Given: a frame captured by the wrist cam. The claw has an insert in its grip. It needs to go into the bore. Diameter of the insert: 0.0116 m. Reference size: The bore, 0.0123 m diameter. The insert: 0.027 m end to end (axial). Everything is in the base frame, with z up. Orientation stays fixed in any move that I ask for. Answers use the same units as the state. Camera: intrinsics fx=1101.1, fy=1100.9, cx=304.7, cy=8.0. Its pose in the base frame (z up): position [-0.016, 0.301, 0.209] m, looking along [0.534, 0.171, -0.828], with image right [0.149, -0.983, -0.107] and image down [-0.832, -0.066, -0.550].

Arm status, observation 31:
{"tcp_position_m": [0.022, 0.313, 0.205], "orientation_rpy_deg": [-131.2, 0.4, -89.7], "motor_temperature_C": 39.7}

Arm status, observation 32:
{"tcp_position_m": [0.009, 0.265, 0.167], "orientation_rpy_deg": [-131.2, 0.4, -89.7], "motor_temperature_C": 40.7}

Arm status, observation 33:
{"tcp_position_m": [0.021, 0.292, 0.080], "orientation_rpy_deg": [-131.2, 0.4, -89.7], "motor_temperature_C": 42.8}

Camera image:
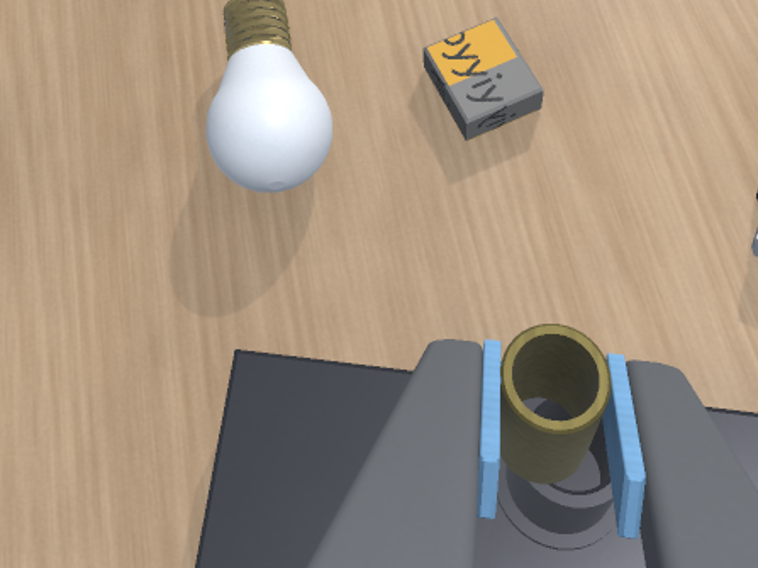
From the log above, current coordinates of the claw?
[0.021, 0.292, 0.080]

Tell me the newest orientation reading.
[-131.2, 0.4, -89.7]
